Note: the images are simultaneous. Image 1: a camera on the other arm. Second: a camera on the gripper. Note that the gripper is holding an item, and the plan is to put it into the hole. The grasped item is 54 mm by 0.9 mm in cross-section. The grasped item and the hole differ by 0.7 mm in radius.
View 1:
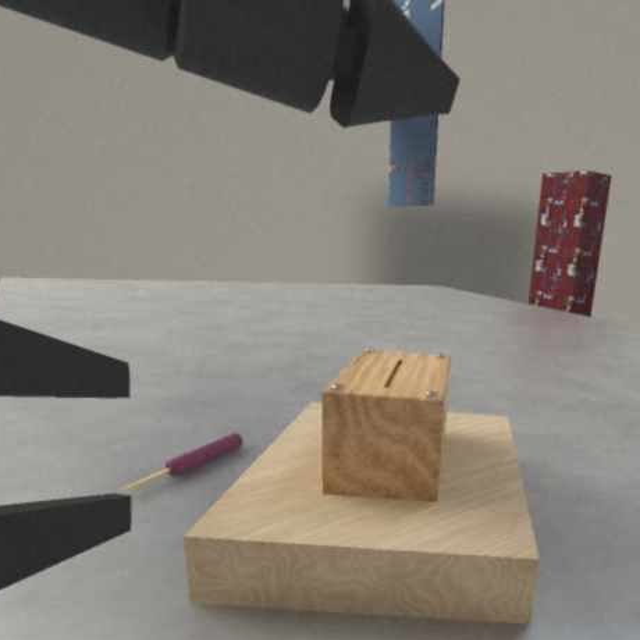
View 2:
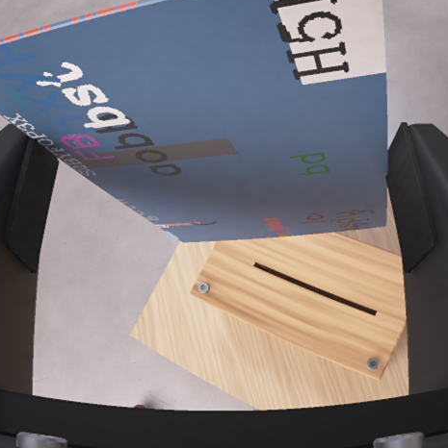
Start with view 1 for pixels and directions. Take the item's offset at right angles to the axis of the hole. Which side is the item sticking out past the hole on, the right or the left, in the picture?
right
